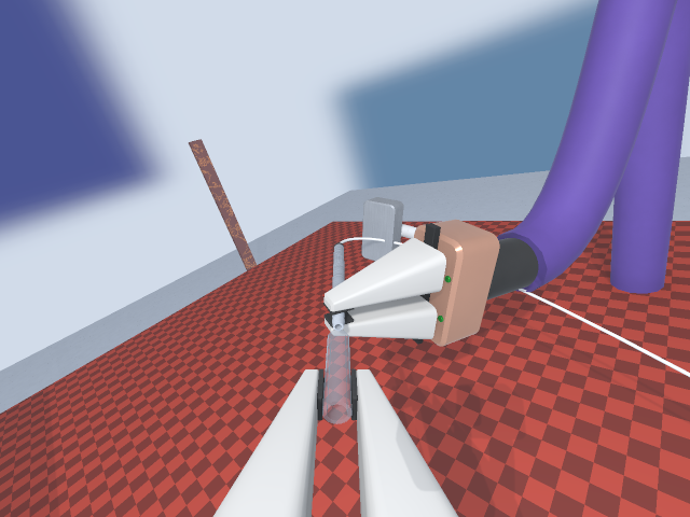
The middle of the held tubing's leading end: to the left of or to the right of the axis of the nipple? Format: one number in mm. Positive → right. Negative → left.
+0.1
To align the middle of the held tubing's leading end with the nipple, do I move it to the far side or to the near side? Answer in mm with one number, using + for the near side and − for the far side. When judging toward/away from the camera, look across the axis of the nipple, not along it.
-5.1
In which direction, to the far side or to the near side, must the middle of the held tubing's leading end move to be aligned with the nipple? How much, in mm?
far side, 5.1 mm
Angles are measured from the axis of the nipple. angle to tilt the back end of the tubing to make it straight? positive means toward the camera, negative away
-5°
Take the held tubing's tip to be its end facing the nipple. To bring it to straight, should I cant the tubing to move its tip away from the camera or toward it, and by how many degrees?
Tip toward the camera, 5°
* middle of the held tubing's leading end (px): (338,338)
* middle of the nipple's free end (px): (338,326)
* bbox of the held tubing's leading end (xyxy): [327, 329, 349, 347]
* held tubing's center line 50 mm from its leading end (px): (337,407)
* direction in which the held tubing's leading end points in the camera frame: [-0.01, -0.35, 0.94]
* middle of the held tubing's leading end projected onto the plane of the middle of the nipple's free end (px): (338,320)
